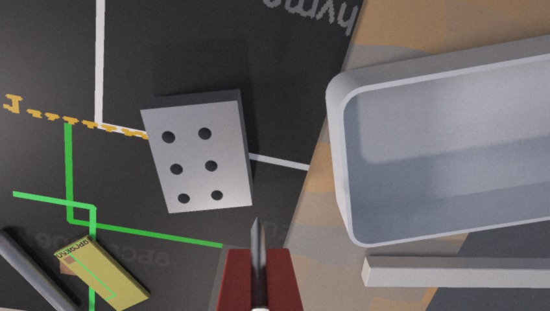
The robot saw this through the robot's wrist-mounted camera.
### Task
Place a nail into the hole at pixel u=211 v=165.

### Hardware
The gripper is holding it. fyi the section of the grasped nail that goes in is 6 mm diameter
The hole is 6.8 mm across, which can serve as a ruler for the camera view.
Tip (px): (257, 217)

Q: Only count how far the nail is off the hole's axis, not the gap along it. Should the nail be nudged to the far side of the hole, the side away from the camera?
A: No
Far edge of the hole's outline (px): (210, 171)
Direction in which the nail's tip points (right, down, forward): [-0.06, -0.44, 0.90]
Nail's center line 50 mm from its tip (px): (259, 306)

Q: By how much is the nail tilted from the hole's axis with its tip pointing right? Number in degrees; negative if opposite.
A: -1

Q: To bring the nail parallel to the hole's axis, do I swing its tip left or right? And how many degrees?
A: Right, 1 degree

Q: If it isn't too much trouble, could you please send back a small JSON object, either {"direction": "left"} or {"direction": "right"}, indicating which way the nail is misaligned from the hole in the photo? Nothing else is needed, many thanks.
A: {"direction": "right"}

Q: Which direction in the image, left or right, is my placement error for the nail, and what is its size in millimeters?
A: Right, 27 mm
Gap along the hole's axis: 27 mm
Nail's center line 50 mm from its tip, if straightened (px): (255, 306)
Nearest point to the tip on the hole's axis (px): (203, 193)
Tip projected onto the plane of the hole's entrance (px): (258, 187)
